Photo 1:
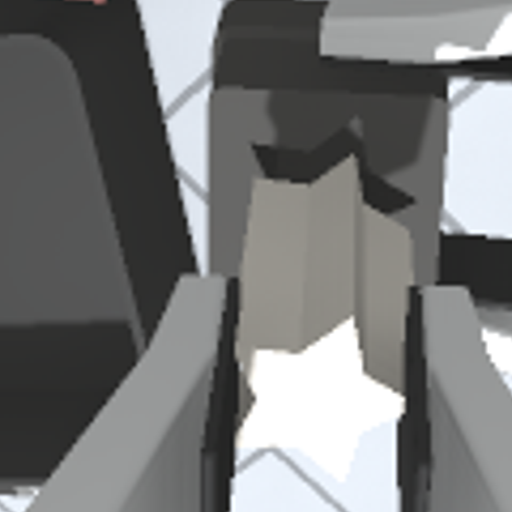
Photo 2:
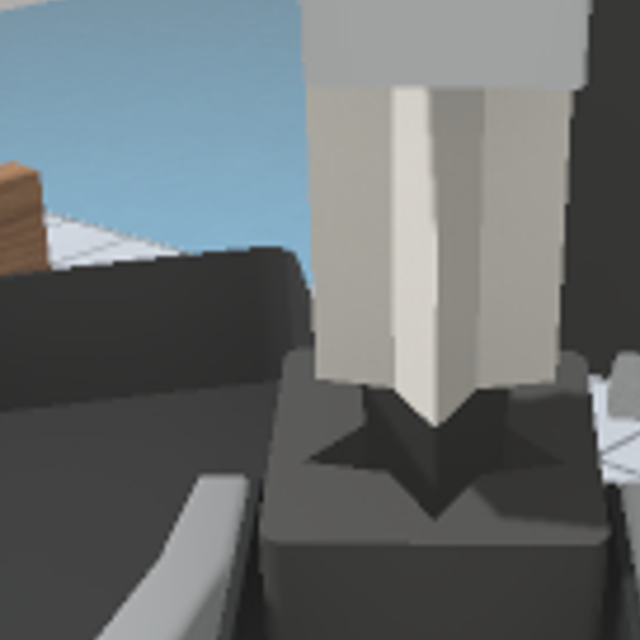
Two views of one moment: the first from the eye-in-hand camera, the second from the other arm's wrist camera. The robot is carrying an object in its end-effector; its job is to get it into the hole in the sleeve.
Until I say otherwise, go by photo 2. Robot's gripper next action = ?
It's lined up and straight, so slide it straight in.
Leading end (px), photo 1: (323, 226)
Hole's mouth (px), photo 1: (325, 196)
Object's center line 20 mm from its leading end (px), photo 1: (320, 292)
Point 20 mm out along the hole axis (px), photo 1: (322, 257)
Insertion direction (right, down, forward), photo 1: [0.04, -0.55, 0.83]
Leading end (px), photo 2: (435, 358)
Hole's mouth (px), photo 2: (435, 437)
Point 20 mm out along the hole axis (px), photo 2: (436, 275)
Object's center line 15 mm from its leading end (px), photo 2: (437, 230)
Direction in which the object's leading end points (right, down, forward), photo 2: [0.00, 0.77, 0.64]
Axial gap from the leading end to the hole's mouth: 10.1 mm
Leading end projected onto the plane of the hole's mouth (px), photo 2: (435, 437)
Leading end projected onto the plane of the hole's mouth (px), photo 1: (325, 196)
